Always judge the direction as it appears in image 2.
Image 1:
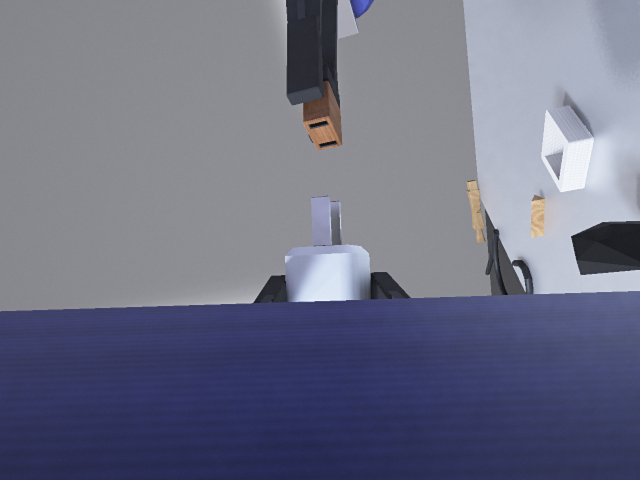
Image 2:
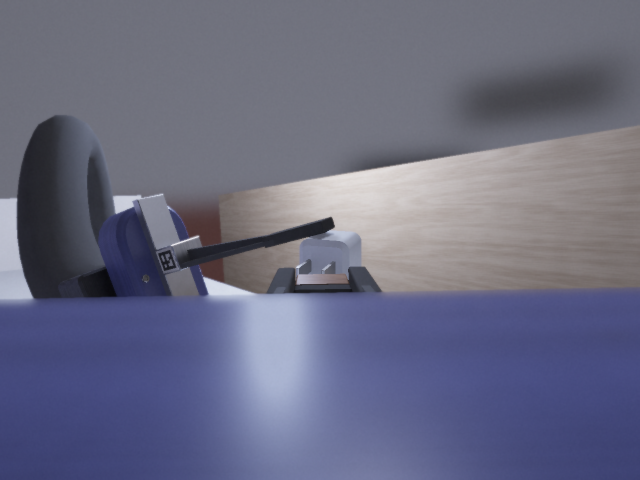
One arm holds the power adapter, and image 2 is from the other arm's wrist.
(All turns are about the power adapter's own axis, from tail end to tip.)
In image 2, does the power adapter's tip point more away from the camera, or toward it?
toward
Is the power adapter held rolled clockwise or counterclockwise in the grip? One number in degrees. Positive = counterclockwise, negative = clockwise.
-18.3
